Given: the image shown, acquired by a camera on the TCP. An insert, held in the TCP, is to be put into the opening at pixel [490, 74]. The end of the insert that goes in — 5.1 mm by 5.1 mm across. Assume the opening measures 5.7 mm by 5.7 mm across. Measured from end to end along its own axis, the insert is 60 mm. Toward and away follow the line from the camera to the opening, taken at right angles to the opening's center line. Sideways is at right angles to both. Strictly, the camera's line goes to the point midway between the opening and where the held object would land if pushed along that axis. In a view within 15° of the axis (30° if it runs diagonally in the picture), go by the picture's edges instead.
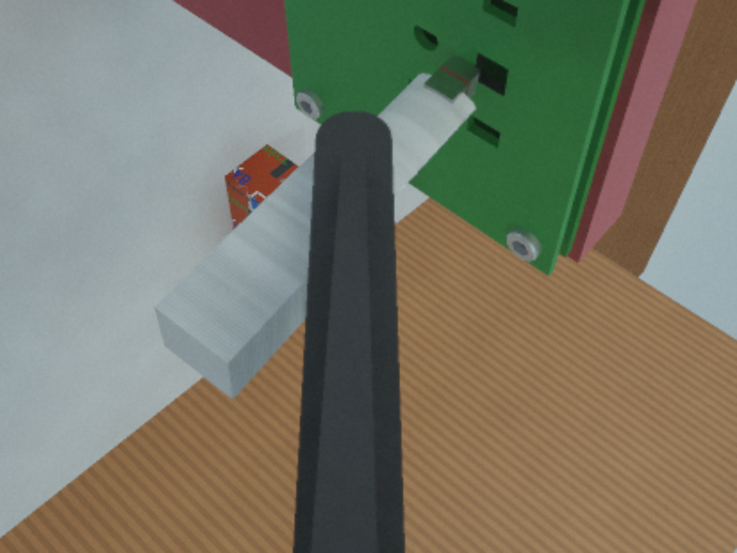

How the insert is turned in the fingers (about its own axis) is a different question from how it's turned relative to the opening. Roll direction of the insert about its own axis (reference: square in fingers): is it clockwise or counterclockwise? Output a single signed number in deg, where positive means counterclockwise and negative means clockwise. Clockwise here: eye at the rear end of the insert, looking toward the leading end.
-5
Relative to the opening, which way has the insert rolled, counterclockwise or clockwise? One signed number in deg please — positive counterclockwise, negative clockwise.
-5
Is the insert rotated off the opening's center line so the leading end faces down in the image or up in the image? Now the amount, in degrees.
4° up
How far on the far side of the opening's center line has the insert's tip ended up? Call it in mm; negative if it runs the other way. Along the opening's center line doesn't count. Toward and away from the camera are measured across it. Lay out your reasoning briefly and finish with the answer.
Leading end at [465, 72], opening at [490, 74]
Gap along the axis ≈ 0.4 mm
Pushed straight in, it lands at [467, 71]
Its miss has a component of 15.6 px farther from the camera
Scale that way ≈ 4.09 px/mm
Offset = 15.6 / 4.09 = 3.8 mm
Final answer: +3.8
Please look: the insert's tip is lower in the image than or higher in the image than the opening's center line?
higher
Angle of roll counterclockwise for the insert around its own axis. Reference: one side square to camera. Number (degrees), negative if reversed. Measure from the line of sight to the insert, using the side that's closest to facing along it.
+21
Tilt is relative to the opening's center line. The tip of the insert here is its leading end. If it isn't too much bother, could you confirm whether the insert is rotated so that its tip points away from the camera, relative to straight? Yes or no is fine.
Yes
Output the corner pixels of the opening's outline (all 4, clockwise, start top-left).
[477, 52], [508, 69], [504, 96], [474, 79]
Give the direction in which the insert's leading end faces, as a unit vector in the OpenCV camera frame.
[0.60, -0.62, 0.50]
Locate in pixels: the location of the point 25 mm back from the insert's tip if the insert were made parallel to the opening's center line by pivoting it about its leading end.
[357, 166]
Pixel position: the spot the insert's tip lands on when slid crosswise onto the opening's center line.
[489, 75]
